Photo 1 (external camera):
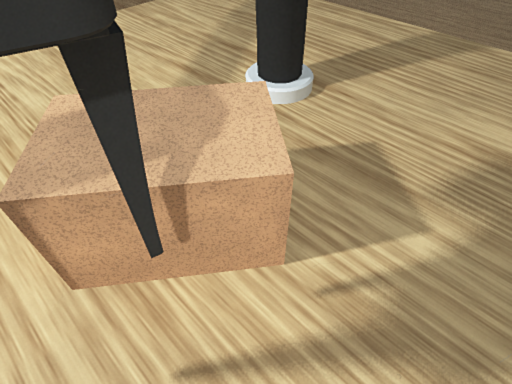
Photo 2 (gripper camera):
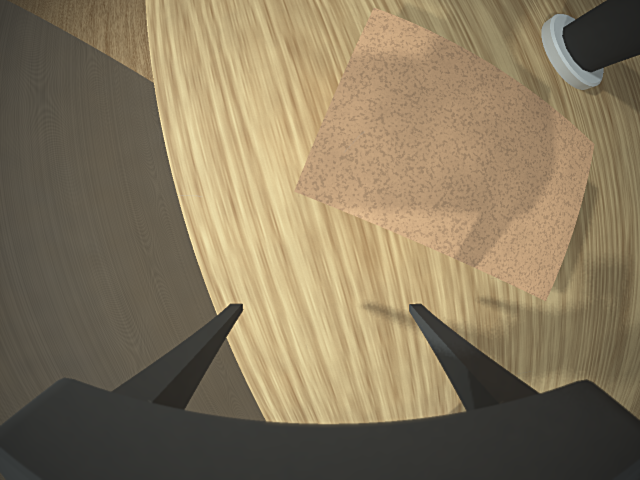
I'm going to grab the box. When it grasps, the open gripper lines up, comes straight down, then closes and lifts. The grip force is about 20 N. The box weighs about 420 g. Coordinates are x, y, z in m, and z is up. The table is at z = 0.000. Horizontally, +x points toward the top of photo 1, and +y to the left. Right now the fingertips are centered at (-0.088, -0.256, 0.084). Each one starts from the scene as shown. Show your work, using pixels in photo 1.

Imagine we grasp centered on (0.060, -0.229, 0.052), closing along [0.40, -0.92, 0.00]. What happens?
Open fingertips: (53, 163) and (167, 135)
Their height above the table: 0.052 m
Way in: a finger hits the box at (155, 88).
Answer: A finger hits the box on the way in.

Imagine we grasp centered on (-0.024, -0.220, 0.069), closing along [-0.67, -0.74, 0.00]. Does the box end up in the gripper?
Open fingertips: (18, 179) and (86, 255)
Their height above the table: 0.069 m
Way in: clear.
The fingers overlap it by 0.029 m from their tips.
They meet a corner or a slope.
That's too steep for friction to hold.
Answer: No
